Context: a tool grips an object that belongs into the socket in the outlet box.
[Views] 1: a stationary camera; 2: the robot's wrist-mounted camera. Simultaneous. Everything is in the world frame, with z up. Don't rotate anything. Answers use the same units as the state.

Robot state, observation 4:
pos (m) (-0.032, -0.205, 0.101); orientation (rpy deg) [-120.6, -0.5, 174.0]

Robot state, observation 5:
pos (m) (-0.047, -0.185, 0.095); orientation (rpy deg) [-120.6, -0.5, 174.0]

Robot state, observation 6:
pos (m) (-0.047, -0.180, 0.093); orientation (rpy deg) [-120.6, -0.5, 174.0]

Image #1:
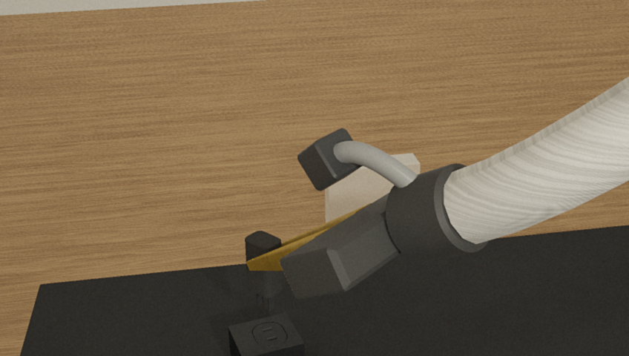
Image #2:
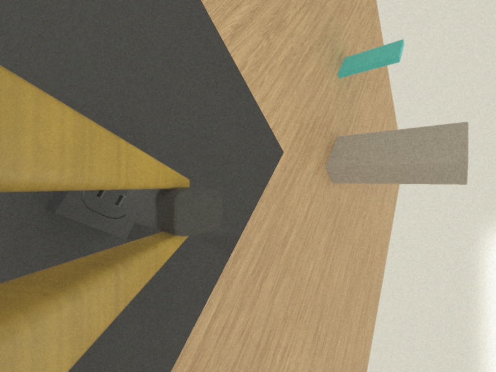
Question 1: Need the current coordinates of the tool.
(-0.047, -0.180, 0.093)
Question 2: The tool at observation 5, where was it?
(-0.047, -0.185, 0.095)
